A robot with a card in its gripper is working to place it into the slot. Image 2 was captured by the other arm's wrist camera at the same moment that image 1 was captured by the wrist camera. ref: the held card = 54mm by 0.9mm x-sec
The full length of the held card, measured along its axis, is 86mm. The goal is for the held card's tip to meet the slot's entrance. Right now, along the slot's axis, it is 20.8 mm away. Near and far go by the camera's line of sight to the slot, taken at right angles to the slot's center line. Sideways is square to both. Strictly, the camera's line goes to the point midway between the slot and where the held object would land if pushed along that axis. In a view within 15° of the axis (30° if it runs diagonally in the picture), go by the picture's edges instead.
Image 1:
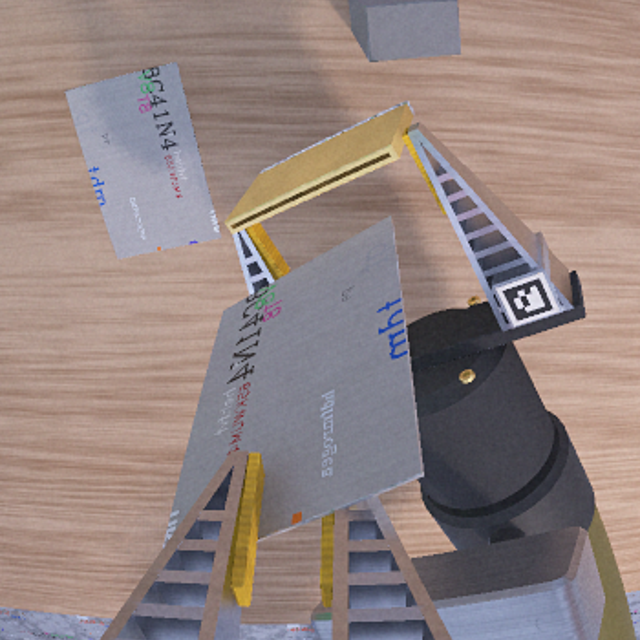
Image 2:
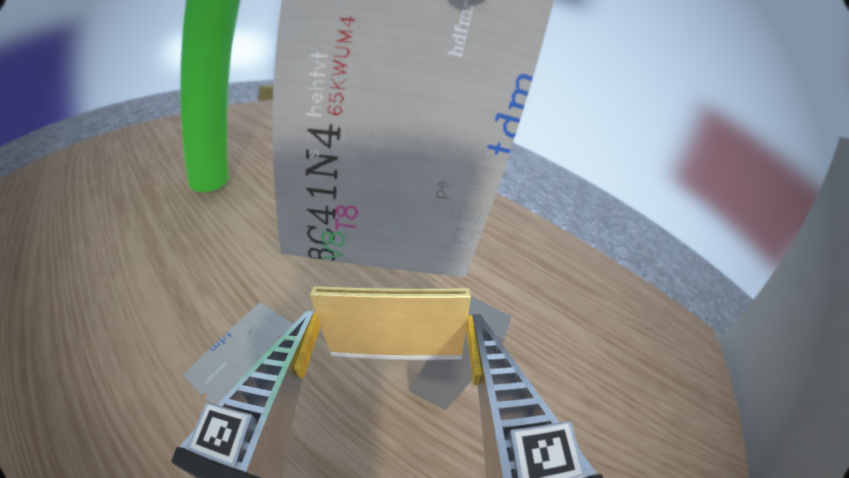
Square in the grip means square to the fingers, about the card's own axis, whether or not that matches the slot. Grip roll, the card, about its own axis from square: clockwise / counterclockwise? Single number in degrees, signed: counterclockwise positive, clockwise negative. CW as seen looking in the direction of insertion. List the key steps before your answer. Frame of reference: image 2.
Across its tip, its midline runs from (286, 253) to (460, 276)
Square in the fingers, that would run from (309, 229) to (454, 309)
So it's rolled about 31° counterclockwise
=> 31

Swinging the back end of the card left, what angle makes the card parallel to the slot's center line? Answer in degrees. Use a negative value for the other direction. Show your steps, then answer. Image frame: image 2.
Tip at (372, 265)
50 mm back along its center line: (400, 79)
If it were straight, that would be at (356, 76)
The difference has a component of 43.0 px right
At about 4.82 px/mm, that's 43.0 / 4.82 = 8.9 mm
Its back end leans asin(8.9 / 50) = 10° that way, so its tip points left
=> 10

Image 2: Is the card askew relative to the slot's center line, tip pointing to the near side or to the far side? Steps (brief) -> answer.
If it were straight, the card would be seen about 53° from end-on
It's seen about 48° from end-on
Its back end leans 53 - 48 = 5° to the near side, so its tip points to the far side
=> Far side

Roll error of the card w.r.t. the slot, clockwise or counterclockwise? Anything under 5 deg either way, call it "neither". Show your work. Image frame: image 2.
Across its tip, its midline runs from (286, 253) to (460, 276)
Matched to the slot, that would run from (287, 251) to (461, 279)
So it's rolled about 3° counterclockwise
=> neither

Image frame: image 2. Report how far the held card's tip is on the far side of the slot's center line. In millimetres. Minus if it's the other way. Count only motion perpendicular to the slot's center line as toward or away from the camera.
-11.1
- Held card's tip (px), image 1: (303, 265)
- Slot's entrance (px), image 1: (305, 192)
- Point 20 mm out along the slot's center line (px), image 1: (286, 226)
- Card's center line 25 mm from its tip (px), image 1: (297, 319)
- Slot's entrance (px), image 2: (388, 292)
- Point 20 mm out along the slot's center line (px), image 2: (383, 245)
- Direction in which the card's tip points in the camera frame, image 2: [-0.19, 0.80, 0.57]
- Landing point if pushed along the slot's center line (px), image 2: (379, 316)
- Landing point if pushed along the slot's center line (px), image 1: (321, 227)

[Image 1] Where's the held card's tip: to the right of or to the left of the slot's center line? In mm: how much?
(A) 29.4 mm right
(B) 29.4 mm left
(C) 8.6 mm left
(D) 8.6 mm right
D
